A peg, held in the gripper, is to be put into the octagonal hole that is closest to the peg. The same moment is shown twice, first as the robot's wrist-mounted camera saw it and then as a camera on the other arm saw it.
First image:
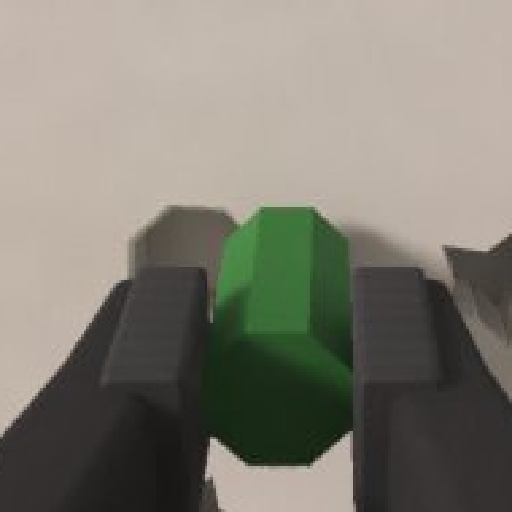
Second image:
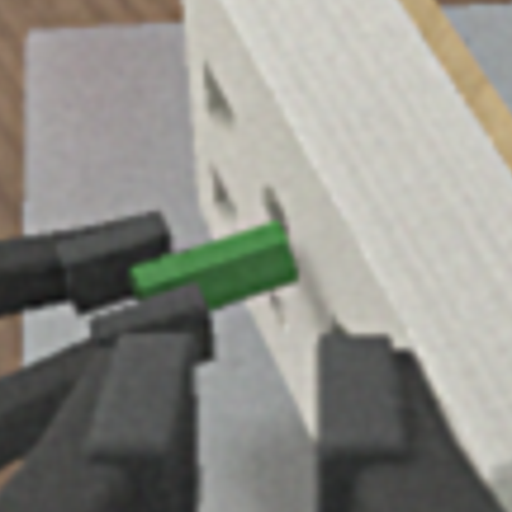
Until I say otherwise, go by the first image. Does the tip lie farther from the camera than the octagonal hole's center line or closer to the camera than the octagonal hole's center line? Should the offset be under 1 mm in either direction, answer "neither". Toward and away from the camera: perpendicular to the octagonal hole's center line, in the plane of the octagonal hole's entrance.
Closer

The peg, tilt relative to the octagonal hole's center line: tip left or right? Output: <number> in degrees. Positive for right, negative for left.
0

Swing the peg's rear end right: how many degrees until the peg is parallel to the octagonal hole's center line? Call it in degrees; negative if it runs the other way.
0
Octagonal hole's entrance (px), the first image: [197, 271]
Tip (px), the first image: [287, 264]
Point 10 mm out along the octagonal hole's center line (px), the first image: [188, 309]
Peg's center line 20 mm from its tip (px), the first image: [281, 346]
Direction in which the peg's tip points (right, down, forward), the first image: [0.00, -0.40, 0.92]
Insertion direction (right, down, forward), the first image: [0.00, -0.40, 0.92]
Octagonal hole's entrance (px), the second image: [277, 220]
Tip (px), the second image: [284, 251]
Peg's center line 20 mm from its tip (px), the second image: [191, 282]
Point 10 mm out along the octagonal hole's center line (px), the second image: [232, 234]
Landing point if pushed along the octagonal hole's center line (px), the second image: [296, 248]
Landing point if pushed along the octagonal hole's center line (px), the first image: [288, 255]
